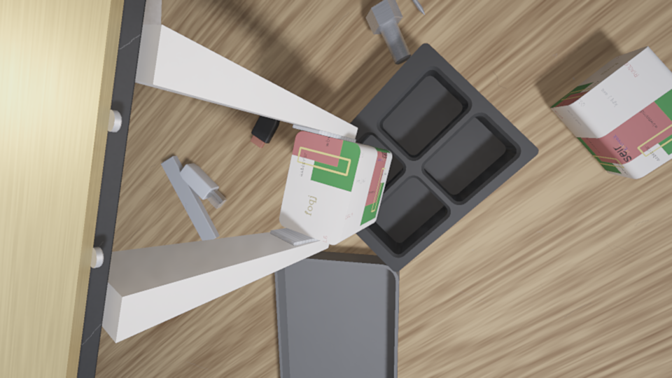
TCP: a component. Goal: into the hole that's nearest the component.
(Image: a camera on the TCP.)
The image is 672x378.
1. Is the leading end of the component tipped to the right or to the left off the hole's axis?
Right
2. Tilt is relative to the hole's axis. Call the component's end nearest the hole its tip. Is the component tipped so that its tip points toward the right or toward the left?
Its tip points toward the right.
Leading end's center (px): (359, 181)
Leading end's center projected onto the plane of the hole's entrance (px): (363, 177)
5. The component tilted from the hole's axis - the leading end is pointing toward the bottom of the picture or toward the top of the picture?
Down
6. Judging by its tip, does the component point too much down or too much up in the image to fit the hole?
down
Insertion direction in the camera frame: [0.23, -0.18, 0.96]
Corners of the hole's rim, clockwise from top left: (369, 132), (406, 168), (356, 216), (321, 182)
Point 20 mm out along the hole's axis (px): (358, 179)
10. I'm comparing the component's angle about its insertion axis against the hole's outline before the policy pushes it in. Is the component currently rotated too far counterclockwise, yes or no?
Yes.
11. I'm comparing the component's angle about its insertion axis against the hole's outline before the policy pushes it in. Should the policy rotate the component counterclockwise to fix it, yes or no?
No.
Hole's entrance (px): (362, 175)
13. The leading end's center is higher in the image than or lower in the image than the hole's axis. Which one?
Lower
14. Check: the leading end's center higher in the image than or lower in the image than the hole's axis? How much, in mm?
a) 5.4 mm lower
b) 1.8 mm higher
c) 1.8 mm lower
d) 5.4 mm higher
c
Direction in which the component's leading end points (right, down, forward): [0.39, -0.06, 0.92]
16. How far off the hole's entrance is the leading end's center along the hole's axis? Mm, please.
Hard to tell when looking along the axis: probably 15 to 40 mm. A side view would help.
